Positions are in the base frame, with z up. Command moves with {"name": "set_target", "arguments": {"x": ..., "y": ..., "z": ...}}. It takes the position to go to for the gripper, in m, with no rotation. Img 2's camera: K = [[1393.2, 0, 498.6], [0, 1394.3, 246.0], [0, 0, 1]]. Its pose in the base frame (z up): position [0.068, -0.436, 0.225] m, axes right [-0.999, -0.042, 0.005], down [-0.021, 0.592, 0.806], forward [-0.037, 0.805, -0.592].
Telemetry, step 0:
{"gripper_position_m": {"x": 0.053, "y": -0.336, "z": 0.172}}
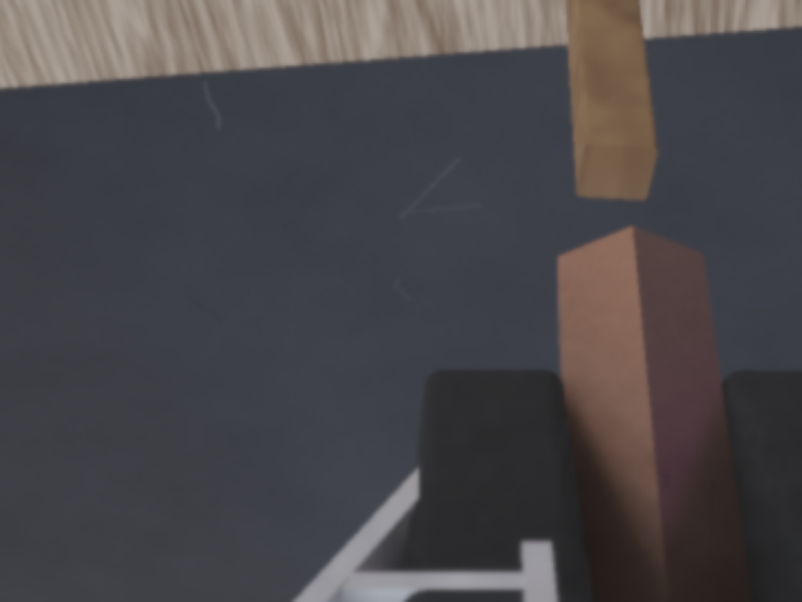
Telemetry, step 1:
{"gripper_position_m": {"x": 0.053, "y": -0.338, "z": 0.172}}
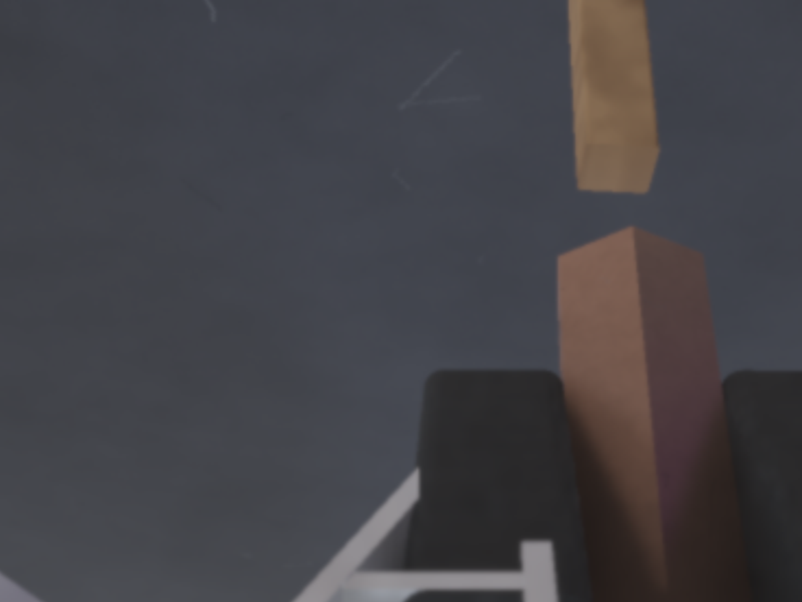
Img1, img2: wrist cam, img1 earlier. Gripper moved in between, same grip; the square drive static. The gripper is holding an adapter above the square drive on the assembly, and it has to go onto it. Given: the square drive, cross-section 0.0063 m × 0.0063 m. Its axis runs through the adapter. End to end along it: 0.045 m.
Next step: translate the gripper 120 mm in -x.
{"name": "set_target", "arguments": {"x": -0.067, "y": -0.338, "z": 0.172}}
